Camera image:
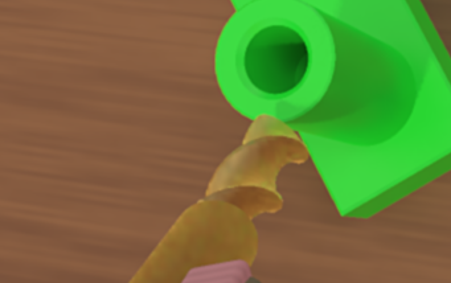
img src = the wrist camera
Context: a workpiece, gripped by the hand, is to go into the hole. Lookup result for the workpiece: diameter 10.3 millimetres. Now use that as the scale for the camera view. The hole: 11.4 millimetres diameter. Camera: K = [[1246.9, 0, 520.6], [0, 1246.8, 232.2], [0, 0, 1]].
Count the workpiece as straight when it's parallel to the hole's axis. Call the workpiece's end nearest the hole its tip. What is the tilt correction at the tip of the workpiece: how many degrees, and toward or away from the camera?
19° toward the camera

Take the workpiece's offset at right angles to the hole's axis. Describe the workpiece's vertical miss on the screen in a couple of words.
Too far down

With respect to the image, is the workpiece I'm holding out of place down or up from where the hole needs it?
down

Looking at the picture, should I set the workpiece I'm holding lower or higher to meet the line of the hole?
higher

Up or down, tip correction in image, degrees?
Down 15°

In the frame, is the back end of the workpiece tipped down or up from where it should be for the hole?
down

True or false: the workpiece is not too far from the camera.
True

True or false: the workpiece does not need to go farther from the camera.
False

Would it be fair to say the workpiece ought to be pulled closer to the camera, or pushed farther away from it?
pushed
